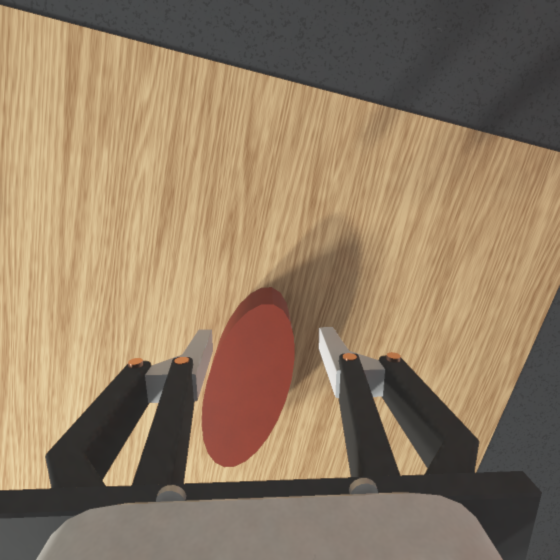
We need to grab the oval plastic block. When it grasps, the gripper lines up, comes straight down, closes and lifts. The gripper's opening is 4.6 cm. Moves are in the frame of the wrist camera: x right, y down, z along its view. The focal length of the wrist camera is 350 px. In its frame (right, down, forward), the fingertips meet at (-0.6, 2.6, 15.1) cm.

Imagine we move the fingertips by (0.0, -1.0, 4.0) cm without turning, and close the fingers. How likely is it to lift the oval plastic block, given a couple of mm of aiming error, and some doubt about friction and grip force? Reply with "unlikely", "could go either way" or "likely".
could go either way

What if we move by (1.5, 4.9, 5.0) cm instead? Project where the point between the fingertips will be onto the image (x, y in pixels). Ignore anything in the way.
(295, 409)

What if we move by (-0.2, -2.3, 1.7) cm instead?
(262, 285)
